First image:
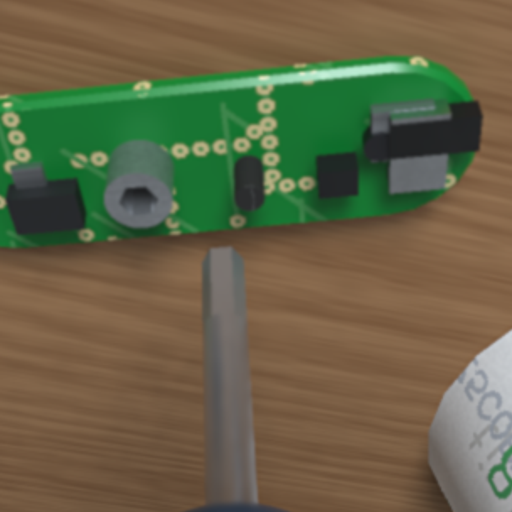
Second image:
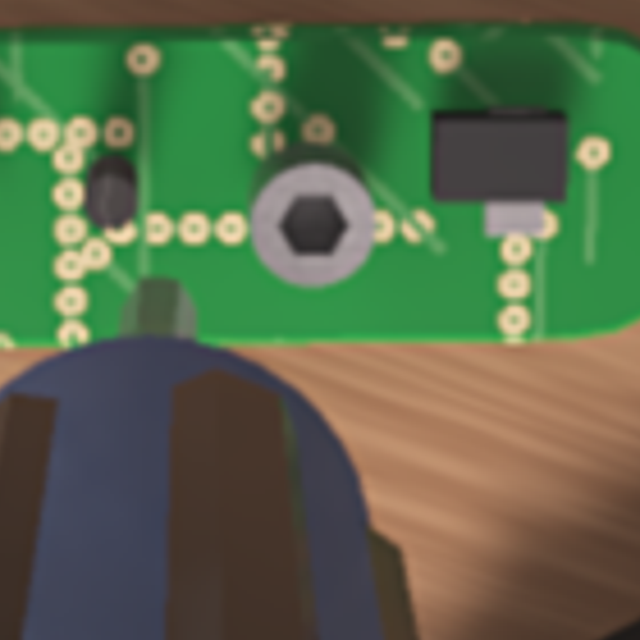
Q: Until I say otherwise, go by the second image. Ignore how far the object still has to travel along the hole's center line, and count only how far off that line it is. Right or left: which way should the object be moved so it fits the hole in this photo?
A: right
